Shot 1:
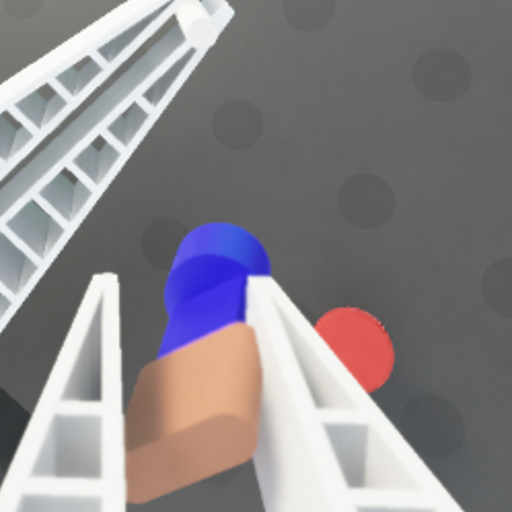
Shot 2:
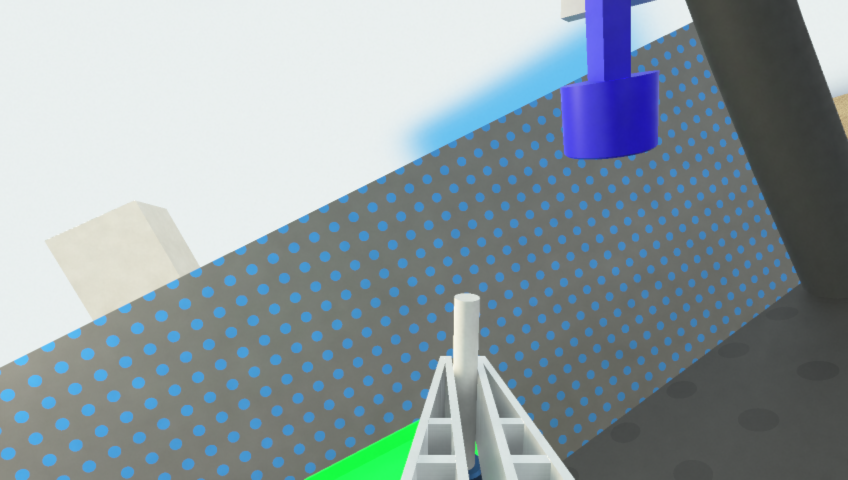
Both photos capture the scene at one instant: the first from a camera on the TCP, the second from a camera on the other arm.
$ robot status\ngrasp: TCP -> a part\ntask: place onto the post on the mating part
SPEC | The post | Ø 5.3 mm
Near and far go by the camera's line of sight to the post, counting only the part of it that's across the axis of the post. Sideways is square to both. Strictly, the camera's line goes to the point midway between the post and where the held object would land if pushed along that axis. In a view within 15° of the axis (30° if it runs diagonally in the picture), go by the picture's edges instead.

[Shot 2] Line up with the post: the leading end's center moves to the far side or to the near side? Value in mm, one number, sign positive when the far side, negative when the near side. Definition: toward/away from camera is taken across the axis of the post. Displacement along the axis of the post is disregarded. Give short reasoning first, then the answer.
Shot 2: leading end at (609, 150), post at (467, 297)
Shot 1: leading end at (223, 266), post at (201, 33)
Let g be the gap along the axis, d the offset away from shot 2's camera, and s the offset to the right in shot 2
s ≈ 23.0 mm
In shot 2 it looks 23.0 mm out along the axis: 0.95 g + 0.32 d - 0.05 s = 23.0
In shot 1 it looks -13.0 mm across the axis (right is positive): 1.0 d + 0.01 s = -13.0
Solving: g = 29.9 mm, d = -13.2 mm
=> 13.2

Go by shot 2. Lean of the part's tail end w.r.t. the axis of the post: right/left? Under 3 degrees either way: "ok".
Left

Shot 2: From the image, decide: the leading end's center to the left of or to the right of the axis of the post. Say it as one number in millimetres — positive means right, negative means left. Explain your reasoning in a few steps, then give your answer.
Leading end at (609, 150), post at (467, 297)
Gap along the axis ≈ 29.9 mm
Pushed straight on, it lands at (593, 334)
Its miss has a component of 126.0 px right
Scale that way ≈ 5.48 px/mm
Offset = 126.0 / 5.48 = 23.0 mm
=> 23.0

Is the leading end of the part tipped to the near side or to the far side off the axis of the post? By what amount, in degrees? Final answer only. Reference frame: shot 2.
Far side, 11 degrees
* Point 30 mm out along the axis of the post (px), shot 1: (227, 79)
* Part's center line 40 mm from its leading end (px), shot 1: (179, 456)
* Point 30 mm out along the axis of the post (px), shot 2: (470, 151)
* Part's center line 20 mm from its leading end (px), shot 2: (605, 2)
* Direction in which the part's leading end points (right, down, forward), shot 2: [0.17, 0.93, 0.34]
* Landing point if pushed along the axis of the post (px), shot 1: (199, 184)

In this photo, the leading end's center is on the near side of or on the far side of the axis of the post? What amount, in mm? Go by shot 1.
Far side, 24.8 mm

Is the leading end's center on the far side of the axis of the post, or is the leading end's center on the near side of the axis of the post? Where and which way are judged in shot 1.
Far side
